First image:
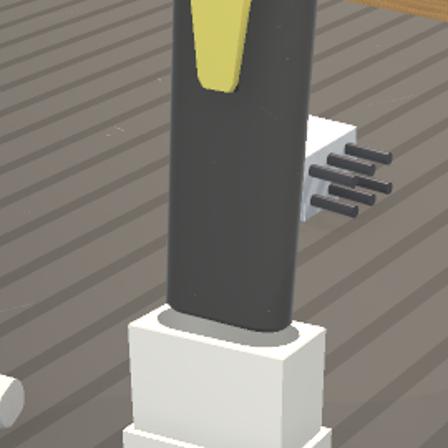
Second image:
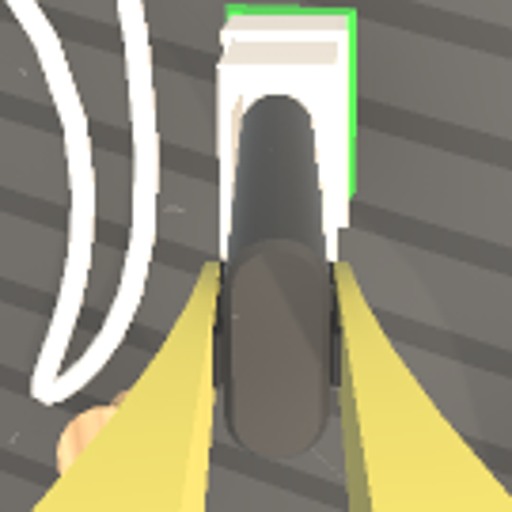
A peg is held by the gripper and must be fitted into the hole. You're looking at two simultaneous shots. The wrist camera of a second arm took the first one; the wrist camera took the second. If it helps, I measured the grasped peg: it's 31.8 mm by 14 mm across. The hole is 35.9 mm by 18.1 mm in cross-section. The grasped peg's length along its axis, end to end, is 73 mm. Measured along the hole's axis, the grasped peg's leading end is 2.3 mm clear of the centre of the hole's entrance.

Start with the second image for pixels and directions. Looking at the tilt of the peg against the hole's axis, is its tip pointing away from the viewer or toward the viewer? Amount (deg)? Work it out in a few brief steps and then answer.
Tip at (276, 171)
50 mm back along its center line: (276, 280)
If it were straight, that would be at (255, 272)
The difference has a component of 3.6 px away from the viewer
At about 6.25 px/mm, that's 3.6 / 6.25 = 0.6 mm
Its rear end leans asin(0.6 / 50) = 1° that way, so its tip points toward the viewer
So: Toward, 1°

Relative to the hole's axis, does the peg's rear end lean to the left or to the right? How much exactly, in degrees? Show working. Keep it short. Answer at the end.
Tip at (276, 171)
50 mm back along its center line: (276, 280)
If it were straight, that would be at (255, 272)
The difference has a component of 23.2 px to the right
At about 6.68 px/mm, that's 23.2 / 6.68 = 3.5 mm
Its rear end leans asin(3.5 / 50) = 4° that way, so its tip points to the left
So: Right, 4°
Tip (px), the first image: (228, 315)
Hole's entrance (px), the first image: (228, 325)
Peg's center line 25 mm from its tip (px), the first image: (233, 208)
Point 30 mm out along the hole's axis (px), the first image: (227, 197)
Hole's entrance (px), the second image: (277, 168)
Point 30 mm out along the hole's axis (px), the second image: (265, 221)
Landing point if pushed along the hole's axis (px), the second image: (277, 168)
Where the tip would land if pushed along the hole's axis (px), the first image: (228, 325)
